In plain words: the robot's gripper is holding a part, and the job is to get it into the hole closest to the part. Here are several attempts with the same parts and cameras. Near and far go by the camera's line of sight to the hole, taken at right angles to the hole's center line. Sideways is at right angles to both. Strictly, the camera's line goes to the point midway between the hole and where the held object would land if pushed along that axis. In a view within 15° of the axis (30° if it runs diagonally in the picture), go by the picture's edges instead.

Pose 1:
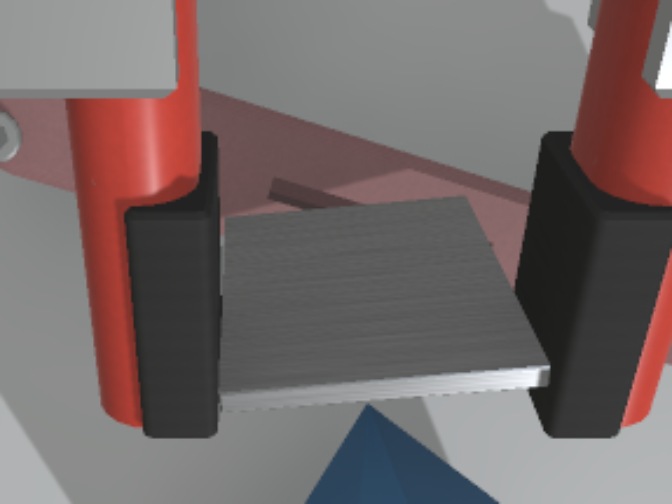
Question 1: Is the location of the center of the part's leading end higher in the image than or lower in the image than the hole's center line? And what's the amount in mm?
1 mm higher
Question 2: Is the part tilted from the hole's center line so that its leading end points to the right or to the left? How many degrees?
5 deg right
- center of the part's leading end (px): [345, 214]

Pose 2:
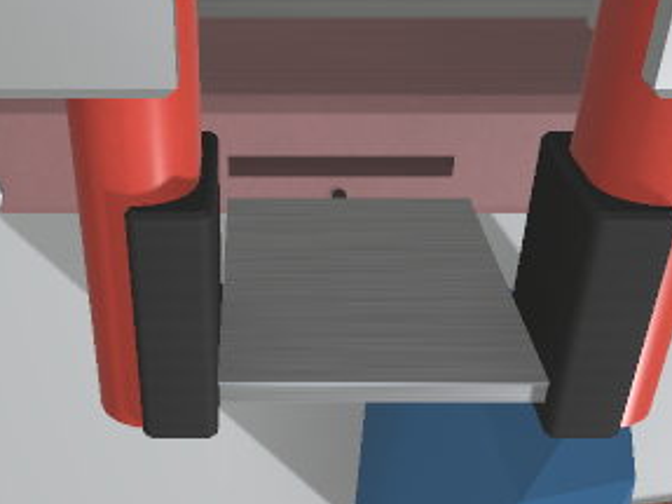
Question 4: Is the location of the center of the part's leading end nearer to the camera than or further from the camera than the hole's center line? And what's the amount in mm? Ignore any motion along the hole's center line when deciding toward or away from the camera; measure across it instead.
0 mm
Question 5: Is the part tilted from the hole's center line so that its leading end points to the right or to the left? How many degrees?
0 deg
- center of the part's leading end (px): [348, 206]

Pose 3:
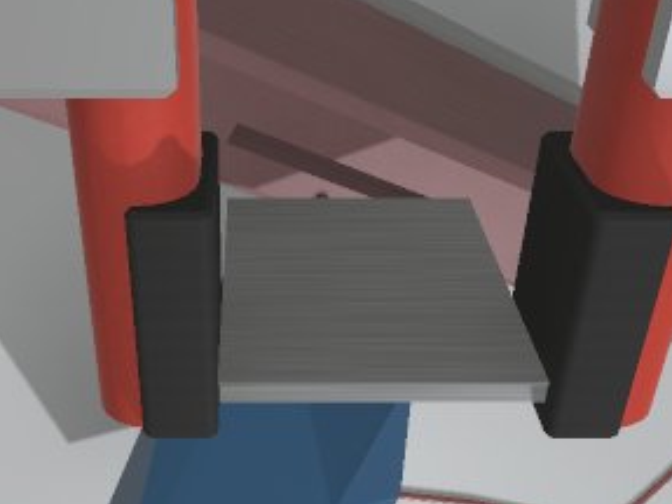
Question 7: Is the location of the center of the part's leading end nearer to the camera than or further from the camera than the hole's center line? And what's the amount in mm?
2 mm further
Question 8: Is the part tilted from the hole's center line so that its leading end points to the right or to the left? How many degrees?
6 deg right
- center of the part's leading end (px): [348, 206]

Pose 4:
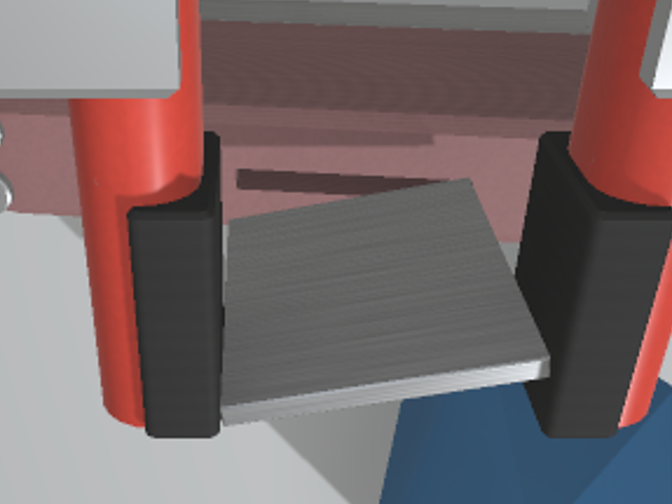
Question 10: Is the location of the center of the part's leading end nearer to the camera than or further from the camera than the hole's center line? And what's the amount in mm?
0 mm
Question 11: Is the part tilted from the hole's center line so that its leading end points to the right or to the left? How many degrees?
8 deg left
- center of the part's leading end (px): [348, 206]

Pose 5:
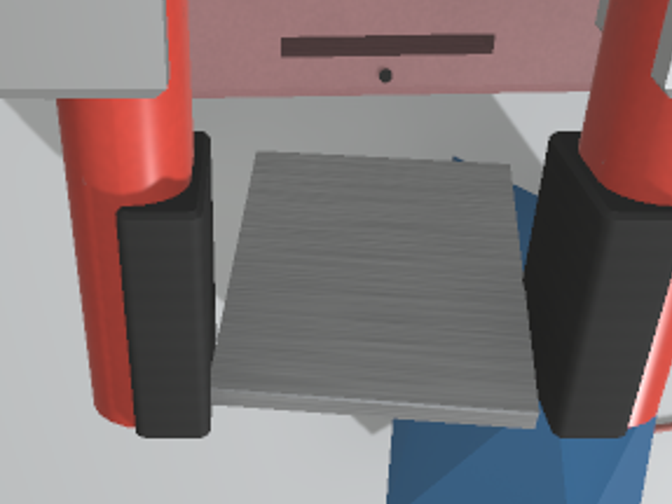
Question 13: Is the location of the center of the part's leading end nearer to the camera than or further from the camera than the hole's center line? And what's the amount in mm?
3 mm further
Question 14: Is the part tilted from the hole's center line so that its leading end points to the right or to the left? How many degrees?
10 deg right
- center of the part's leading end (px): [381, 164]
